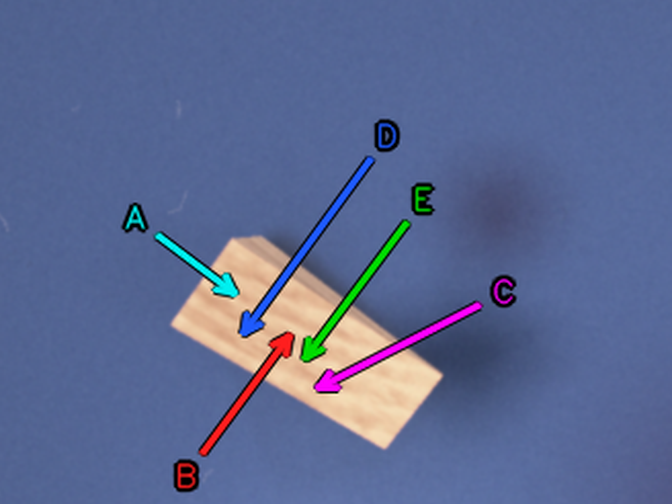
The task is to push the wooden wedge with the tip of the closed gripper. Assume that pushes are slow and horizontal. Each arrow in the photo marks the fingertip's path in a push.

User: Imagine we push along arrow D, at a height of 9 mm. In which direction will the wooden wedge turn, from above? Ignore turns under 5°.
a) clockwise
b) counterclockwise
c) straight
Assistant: b
